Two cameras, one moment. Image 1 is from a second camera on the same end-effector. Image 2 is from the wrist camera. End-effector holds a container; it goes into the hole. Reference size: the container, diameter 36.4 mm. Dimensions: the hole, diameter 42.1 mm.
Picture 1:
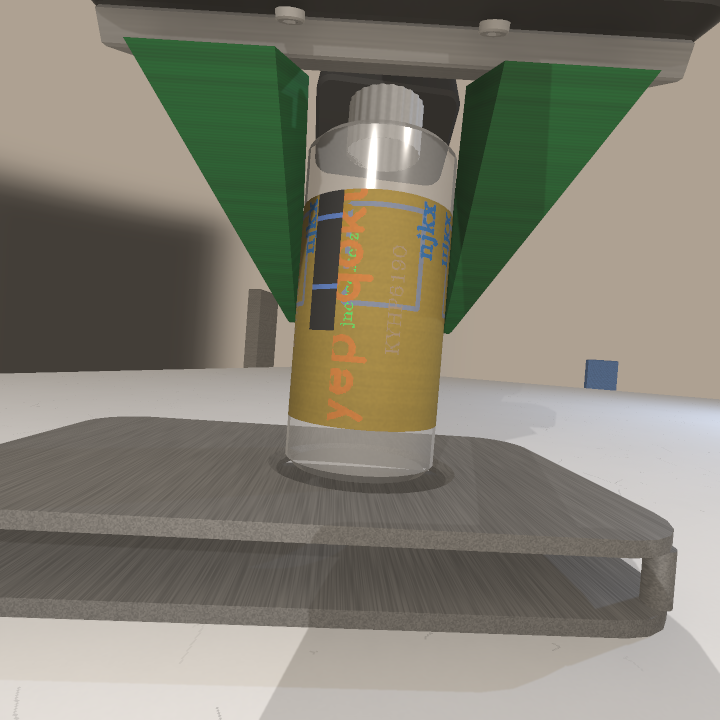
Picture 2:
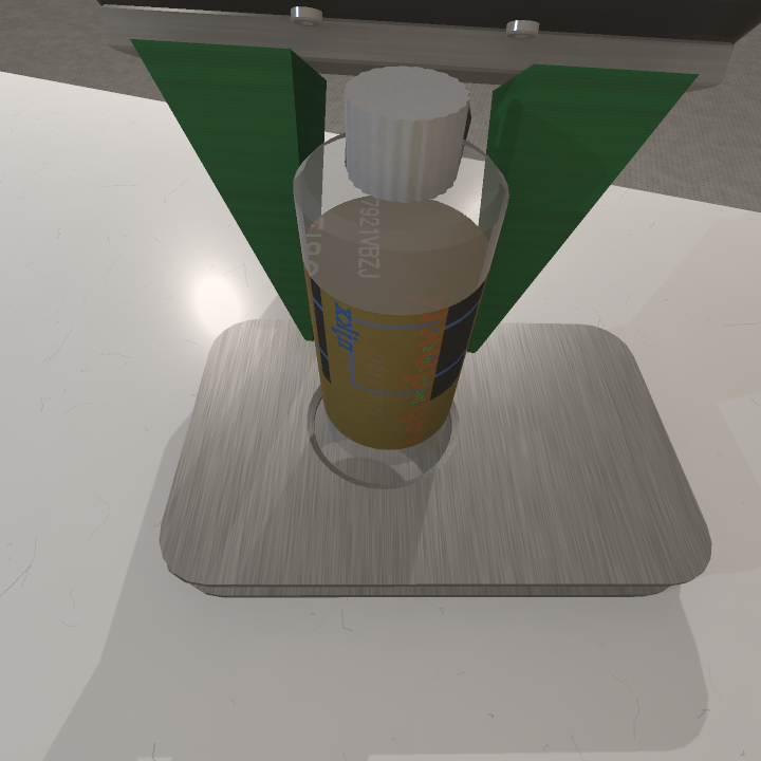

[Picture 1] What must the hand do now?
It's lined up and straight, so slide it straight in.
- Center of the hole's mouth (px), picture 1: (361, 463)
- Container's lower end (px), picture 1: (358, 463)
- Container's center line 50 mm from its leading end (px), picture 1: (374, 262)
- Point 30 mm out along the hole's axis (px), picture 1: (370, 344)
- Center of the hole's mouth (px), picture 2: (383, 416)
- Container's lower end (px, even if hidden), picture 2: (386, 413)
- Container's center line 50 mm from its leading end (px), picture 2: (394, 290)
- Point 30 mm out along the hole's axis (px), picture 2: (387, 354)
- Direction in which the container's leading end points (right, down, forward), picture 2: [-0.02, 0.59, 0.81]
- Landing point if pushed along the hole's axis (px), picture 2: (385, 413)
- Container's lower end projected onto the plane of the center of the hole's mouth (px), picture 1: (358, 464)
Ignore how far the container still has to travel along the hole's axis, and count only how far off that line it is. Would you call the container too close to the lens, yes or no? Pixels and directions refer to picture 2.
No
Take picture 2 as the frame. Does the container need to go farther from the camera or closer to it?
Closer to the camera, by 1.2 mm.
